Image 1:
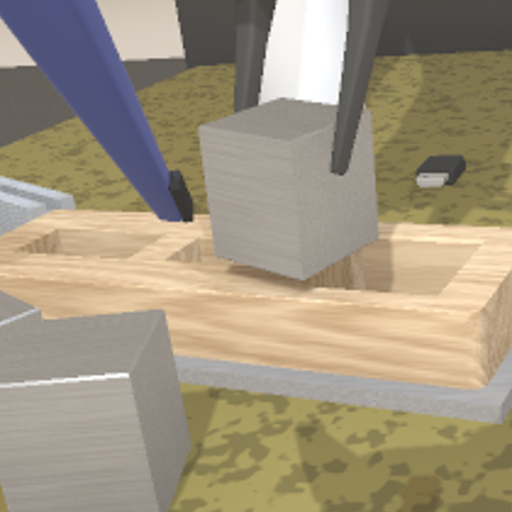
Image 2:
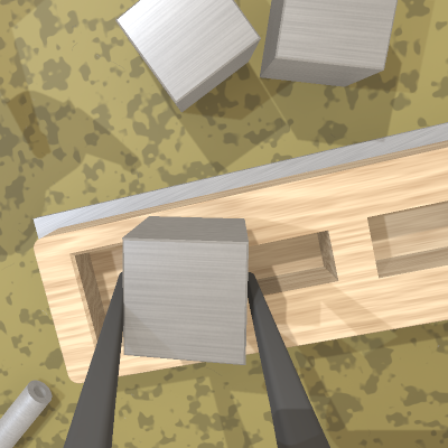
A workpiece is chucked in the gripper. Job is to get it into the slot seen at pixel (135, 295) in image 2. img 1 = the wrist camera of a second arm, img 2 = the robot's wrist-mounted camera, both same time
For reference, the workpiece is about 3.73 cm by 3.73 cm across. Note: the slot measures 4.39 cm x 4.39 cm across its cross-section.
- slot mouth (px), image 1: (393, 261)
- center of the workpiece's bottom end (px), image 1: (297, 248)
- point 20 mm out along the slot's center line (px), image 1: (387, 202)
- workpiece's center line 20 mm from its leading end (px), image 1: (292, 189)
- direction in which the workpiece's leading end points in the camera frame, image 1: [0.06, 0.92, 0.38]
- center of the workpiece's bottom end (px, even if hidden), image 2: (195, 263)
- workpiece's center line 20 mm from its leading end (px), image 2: (190, 278)
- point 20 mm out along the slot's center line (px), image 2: (126, 313)
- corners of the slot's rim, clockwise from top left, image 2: (73, 256), (173, 234), (197, 334), (99, 352)
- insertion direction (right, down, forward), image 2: [0.11, -0.13, 0.99]
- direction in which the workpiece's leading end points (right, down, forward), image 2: [0.17, -0.12, 0.98]
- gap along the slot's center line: 7 mm
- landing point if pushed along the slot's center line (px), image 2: (195, 259)
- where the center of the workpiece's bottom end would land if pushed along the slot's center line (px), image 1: (300, 268)

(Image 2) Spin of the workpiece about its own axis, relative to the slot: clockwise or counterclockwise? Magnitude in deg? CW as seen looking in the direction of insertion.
13° clockwise

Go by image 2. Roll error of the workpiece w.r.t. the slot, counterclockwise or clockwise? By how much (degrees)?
13° clockwise

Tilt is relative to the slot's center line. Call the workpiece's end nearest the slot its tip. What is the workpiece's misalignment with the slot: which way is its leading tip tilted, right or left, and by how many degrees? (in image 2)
Right, 4 degrees

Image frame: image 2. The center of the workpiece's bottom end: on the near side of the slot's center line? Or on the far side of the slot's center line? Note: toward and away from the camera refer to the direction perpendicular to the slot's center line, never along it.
near side

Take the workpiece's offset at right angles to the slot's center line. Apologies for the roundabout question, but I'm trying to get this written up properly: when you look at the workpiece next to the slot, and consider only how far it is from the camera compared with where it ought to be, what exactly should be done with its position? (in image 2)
Move it farther from the camera

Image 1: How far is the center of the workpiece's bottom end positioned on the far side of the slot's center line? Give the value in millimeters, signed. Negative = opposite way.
5

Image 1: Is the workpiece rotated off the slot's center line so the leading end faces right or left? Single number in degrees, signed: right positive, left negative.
-3

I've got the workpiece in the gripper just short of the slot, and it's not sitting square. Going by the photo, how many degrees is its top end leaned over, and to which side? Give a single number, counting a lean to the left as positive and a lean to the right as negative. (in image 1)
-3°
